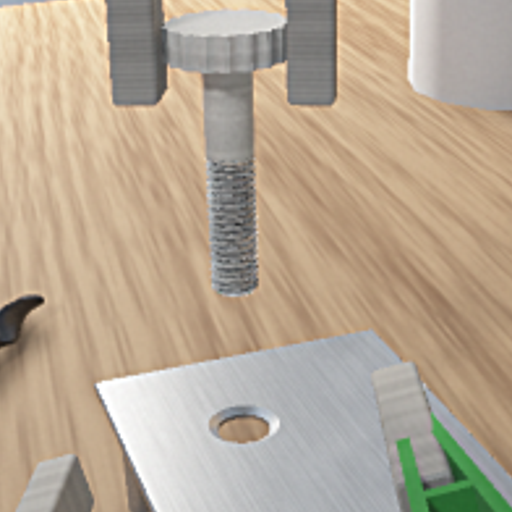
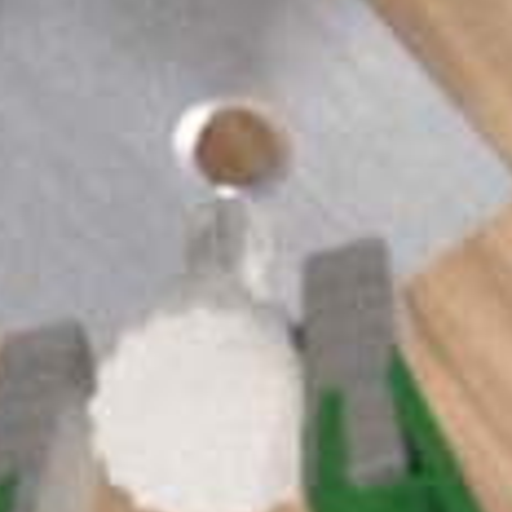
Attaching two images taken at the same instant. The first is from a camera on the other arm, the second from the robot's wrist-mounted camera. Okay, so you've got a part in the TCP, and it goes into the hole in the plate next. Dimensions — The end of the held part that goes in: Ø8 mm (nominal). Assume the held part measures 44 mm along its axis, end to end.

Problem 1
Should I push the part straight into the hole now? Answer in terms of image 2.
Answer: No. Move the part 0.06 cm away from the camera. Then guide it straight in.
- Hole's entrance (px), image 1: [243, 424]
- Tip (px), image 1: [235, 287]
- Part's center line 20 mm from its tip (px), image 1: [230, 172]
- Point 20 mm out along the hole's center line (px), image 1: [239, 323]
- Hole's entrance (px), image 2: [234, 151]
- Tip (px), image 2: [229, 230]
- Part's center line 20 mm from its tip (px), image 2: [221, 306]
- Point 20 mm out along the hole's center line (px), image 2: [227, 212]
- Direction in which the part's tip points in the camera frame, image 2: [0.01, -0.40, 0.92]
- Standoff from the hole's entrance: 2.69 cm
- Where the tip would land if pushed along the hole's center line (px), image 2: [237, 146]
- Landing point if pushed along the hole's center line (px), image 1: [240, 425]
